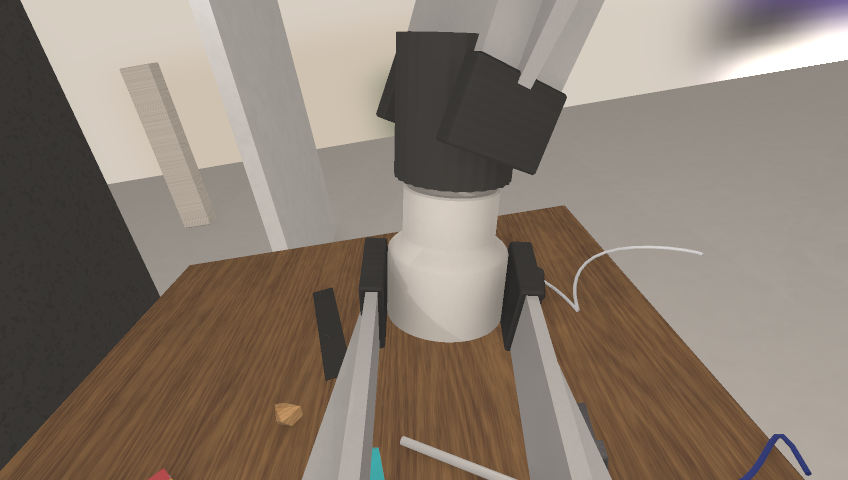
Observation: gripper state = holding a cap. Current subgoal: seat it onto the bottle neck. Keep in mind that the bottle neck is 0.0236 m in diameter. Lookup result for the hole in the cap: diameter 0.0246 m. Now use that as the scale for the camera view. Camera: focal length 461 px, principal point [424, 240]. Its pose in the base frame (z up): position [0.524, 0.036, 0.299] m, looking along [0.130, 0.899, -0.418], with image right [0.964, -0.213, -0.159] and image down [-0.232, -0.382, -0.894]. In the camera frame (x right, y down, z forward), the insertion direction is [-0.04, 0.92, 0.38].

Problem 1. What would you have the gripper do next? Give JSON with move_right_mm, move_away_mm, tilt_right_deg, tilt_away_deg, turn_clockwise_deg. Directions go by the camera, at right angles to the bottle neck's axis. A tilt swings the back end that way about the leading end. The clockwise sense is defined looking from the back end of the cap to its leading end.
{"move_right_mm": 0.0, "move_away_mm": 0.0, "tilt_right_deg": 0, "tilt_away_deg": 0, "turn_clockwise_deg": 0}
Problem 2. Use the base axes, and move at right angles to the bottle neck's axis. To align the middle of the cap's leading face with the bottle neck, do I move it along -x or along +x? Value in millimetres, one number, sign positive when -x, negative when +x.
0.0
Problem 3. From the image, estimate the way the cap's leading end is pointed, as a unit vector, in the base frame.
[-0.20, 0.00, -0.98]
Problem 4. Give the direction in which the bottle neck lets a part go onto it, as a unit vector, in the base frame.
[-0.20, 0.00, -0.98]
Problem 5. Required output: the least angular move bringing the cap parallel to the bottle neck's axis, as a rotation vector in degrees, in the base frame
[0, 0, 0]
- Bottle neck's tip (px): [451, 184]
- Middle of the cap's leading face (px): [452, 175]
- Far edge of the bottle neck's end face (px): [452, 173]
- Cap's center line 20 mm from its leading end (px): [458, 89]
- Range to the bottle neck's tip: 11.4 cm
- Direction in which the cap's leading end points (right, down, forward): [-0.04, 0.92, 0.38]
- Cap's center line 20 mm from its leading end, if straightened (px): [458, 89]
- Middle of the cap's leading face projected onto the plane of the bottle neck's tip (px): [451, 184]
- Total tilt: 0°
